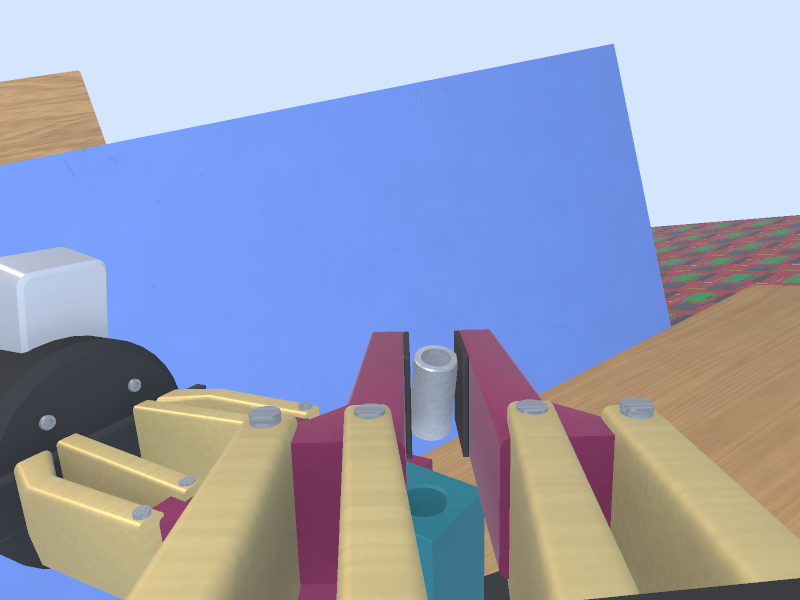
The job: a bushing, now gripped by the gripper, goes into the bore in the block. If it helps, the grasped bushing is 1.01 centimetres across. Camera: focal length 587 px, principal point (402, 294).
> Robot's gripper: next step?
Swing the bushing's tail end 5° left and 15° to the far side, pivoting on its leading end. Shift the bushing 2 mm left. Then push it straight in.
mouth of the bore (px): (422, 499)
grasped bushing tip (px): (429, 425)
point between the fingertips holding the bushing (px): (431, 375)
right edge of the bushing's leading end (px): (450, 426)
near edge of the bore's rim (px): (423, 515)
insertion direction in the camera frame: [0.03, 0.97, 0.25]
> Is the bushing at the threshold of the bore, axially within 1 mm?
no
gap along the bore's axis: 20 mm
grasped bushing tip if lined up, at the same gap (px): (421, 426)
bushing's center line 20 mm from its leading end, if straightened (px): (428, 348)
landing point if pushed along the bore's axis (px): (431, 499)
